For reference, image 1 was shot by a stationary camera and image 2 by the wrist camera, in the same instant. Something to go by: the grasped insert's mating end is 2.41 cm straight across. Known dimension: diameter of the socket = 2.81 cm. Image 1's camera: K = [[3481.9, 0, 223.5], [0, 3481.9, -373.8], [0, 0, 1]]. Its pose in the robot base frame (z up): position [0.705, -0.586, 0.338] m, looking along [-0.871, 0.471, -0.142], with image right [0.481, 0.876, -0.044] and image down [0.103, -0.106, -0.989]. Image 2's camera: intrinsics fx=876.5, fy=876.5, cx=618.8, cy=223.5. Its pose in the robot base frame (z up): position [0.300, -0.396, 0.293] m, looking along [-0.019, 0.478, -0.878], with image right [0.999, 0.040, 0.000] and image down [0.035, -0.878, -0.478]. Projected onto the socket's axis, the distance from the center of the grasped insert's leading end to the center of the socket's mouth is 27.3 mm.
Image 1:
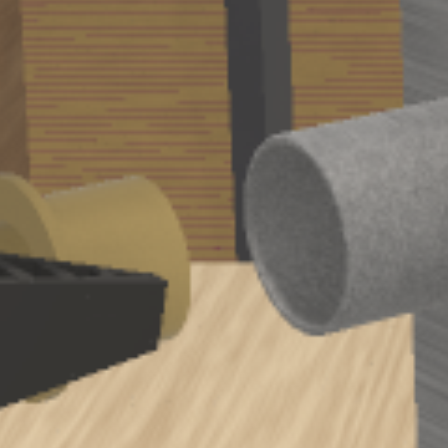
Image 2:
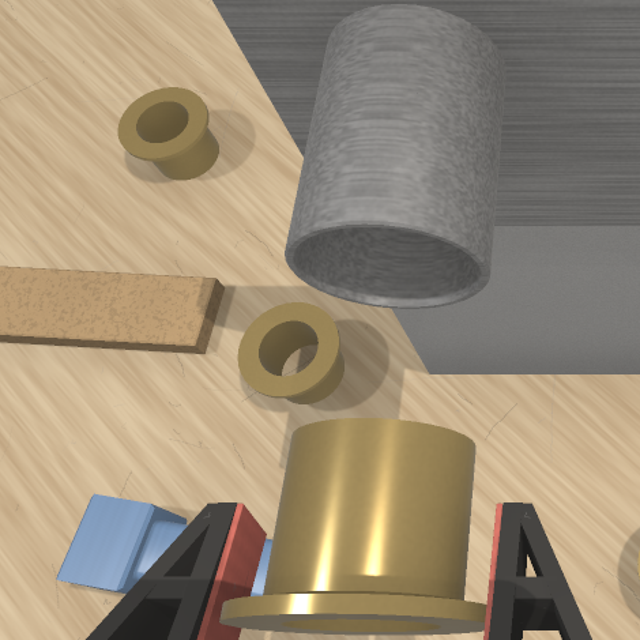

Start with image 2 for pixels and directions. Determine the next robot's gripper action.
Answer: Move the grasped insert 2.7 mm left and 4.0 mm away from the camera. Then guide it straight in.
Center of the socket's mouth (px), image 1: (295,235)
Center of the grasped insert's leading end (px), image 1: (149,258)
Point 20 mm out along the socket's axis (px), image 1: (180,262)
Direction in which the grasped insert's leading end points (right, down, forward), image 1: [0.86, -0.11, 0.51]
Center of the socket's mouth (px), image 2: (389,270)
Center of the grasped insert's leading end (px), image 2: (385,443)
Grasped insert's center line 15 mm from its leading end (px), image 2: (370,561)
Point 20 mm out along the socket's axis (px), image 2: (371,398)
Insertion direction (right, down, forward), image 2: [0.00, -0.88, 0.48]
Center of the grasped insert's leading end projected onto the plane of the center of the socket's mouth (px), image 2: (408,261)
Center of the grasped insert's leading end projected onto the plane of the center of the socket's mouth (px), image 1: (307,221)
